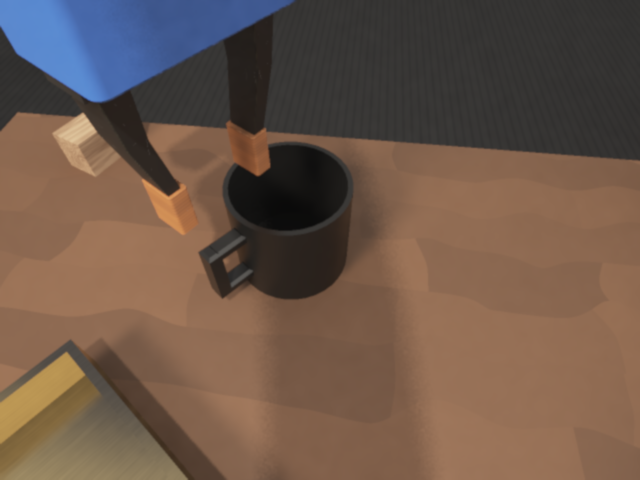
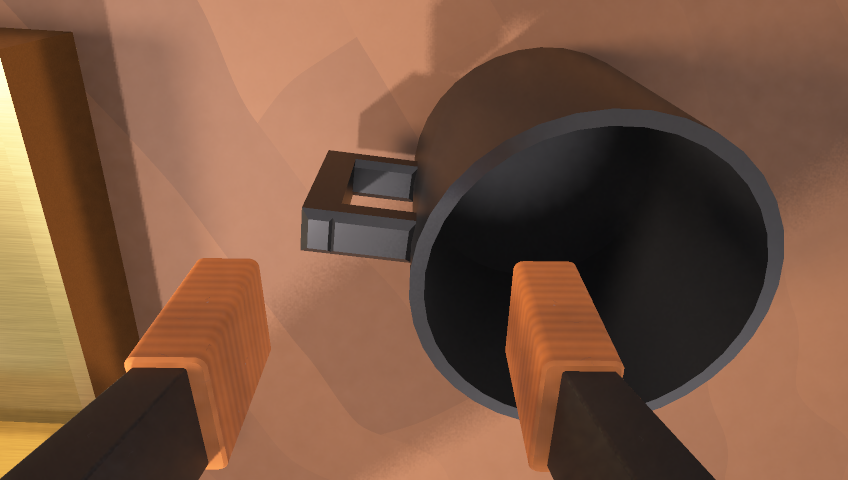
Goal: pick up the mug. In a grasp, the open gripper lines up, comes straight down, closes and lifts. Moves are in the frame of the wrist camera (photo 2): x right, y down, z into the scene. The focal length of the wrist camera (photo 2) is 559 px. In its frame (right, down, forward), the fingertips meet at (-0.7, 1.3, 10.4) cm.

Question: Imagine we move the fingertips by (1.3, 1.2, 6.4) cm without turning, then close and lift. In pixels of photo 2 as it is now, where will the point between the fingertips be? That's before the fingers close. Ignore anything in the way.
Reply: (445, 321)

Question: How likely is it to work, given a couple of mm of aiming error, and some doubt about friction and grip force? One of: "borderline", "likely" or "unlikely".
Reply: borderline

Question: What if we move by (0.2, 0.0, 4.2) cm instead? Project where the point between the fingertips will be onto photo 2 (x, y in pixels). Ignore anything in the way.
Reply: (405, 288)

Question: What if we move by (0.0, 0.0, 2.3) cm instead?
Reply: (394, 296)

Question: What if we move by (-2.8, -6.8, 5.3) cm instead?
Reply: (299, 42)

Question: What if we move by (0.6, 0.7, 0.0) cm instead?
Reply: (420, 347)

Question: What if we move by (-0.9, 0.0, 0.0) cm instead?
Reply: (338, 308)

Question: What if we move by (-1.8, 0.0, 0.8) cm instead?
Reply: (299, 303)

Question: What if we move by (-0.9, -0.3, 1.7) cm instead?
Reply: (352, 283)
